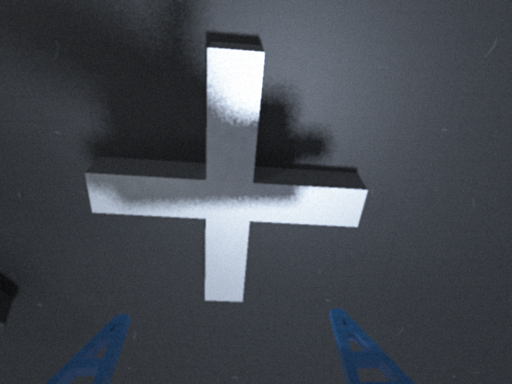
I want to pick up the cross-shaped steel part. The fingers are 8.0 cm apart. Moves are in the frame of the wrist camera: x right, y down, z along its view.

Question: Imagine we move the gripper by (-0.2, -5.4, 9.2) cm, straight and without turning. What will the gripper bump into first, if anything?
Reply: The cross-shaped steel part
